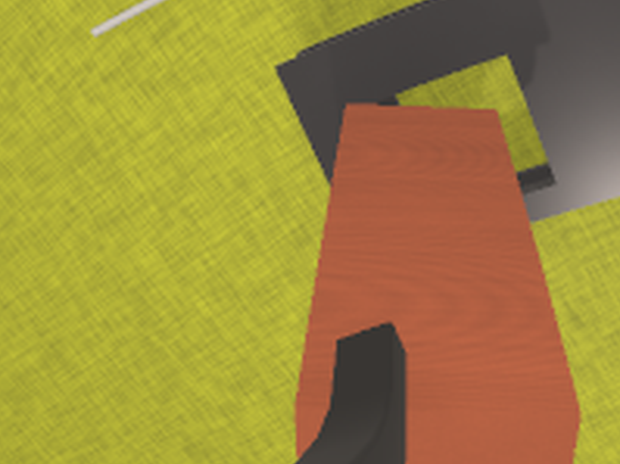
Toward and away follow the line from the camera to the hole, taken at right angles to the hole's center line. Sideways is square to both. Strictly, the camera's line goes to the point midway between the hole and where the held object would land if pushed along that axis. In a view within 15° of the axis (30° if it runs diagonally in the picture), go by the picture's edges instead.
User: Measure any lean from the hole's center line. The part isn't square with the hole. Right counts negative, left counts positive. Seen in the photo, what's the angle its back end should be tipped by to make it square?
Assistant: 11°

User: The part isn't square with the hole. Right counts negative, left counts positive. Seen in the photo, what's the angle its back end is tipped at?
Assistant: -11°

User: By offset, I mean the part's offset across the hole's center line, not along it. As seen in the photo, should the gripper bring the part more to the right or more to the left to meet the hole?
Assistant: It should bring it more to the right.

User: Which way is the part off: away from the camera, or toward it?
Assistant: away

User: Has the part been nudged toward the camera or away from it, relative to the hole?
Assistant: Away from it

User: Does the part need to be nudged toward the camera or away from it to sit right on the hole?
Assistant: Toward it

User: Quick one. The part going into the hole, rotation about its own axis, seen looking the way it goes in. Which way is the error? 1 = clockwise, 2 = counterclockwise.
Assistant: 1

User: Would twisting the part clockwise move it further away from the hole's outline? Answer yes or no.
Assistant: Yes
